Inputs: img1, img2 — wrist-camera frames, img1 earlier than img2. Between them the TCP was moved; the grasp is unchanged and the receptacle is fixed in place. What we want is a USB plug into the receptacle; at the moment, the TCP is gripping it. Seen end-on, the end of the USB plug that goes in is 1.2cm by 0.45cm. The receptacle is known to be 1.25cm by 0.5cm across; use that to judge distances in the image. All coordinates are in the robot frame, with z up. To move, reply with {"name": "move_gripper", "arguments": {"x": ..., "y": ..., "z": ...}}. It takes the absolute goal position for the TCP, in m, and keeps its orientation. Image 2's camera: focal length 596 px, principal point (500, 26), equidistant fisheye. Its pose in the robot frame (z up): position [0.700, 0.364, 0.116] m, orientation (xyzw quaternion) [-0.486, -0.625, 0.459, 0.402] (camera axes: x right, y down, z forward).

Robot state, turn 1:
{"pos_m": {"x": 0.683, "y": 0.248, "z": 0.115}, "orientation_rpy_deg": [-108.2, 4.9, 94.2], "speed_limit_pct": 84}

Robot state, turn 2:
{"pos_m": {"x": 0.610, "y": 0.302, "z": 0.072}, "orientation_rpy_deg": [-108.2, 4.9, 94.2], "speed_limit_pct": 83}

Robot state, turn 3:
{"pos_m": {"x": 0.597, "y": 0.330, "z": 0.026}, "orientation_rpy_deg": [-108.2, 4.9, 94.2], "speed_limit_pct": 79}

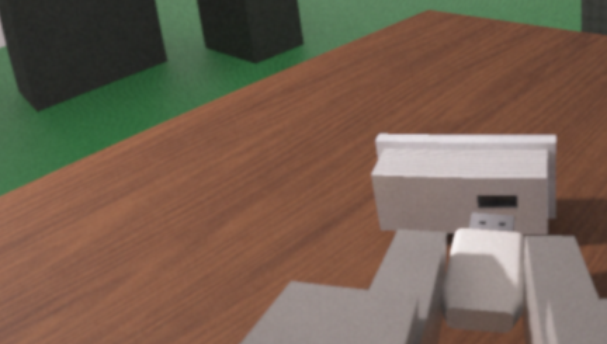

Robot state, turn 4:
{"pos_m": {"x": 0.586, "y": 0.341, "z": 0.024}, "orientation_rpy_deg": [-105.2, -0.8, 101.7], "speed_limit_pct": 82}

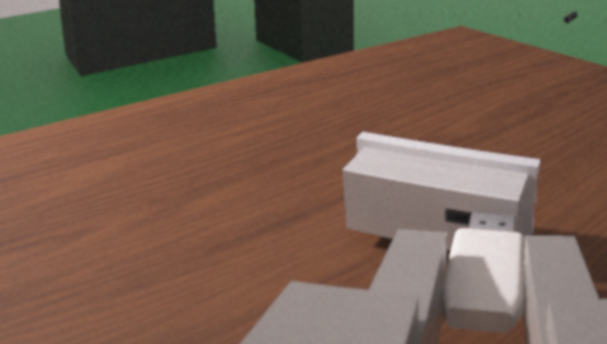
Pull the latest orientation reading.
[-105.2, -0.8, 101.7]
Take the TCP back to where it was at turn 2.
{"name": "move_gripper", "arguments": {"x": 0.610, "y": 0.302, "z": 0.072}}
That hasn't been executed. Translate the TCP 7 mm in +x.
{"name": "move_gripper", "arguments": {"x": 0.593, "y": 0.341, "z": 0.024}}
